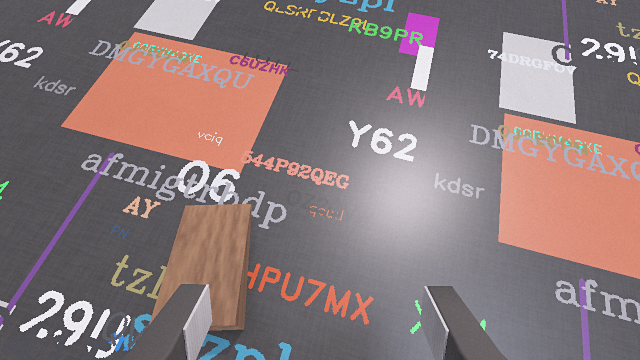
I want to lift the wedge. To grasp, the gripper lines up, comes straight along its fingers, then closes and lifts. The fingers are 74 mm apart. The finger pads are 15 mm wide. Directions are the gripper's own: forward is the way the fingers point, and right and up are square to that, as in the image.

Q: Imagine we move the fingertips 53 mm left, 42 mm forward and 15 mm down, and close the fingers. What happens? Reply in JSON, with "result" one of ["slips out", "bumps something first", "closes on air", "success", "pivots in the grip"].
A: {"result": "success"}
